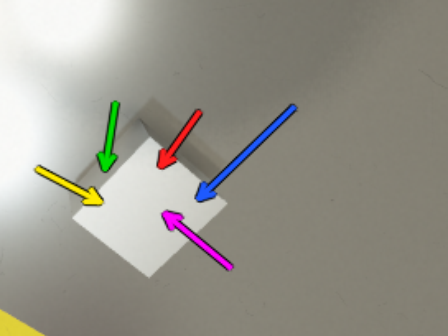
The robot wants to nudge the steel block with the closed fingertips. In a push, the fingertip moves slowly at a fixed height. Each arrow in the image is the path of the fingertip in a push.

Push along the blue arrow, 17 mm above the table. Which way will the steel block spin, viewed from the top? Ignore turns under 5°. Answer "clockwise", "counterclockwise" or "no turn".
clockwise
